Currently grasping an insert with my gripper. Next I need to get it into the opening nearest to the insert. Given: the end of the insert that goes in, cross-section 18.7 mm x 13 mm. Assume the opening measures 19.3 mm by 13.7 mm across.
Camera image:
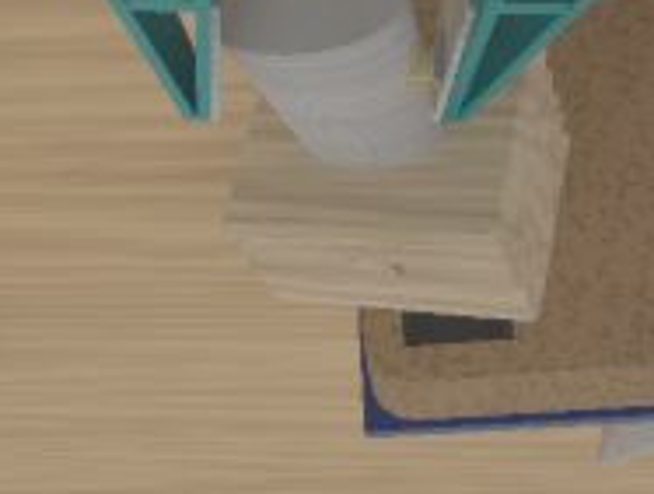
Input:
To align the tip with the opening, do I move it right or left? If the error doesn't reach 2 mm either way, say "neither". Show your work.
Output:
Tip at (456, 286), opening at (455, 307)
Gap along the axis ≈ 23.9 mm
Pushed straight in, it lands at (456, 339)
Its miss has a component of 1.0 px right
Scale that way ≈ 5.16 px/mm
Offset = 1.0 / 5.16 = 0.2 mm
Answer: neither
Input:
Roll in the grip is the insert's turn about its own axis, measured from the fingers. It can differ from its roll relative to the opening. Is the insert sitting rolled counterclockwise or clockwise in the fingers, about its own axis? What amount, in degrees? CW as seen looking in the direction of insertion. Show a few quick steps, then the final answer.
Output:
Across its tip, its midline runs from (418, 283) to (495, 289)
Square in the fingers, that would run from (417, 293) to (495, 279)
So it's rolled about 16° clockwise
Answer: 16° clockwise
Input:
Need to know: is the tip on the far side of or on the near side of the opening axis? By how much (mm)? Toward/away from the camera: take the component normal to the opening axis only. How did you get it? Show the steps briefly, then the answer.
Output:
Tip at (456, 286), opening at (455, 307)
Gap along the axis ≈ 23.9 mm
Pushed straight in, it lands at (456, 339)
Its miss has a component of 32.2 px to the near side
Scale that way ≈ 4.61 px/mm
Offset = 32.2 / 4.61 = 7.0 mm
Answer: 7.0 mm to the near side
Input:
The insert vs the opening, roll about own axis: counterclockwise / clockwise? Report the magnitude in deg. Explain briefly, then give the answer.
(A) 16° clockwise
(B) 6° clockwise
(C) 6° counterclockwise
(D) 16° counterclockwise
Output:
Across its tip, its midline runs from (418, 283) to (495, 289)
Matched to the opening, that would run from (417, 293) to (495, 279)
So it's rolled about 16° clockwise
Answer: A
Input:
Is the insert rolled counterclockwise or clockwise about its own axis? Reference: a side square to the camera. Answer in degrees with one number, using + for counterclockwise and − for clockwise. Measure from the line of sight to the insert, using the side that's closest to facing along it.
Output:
-36
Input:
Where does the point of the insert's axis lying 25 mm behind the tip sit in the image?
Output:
(420, 221)
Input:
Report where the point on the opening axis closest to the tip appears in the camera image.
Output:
(454, 251)
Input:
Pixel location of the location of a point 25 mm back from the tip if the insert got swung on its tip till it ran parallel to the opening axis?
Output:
(455, 217)
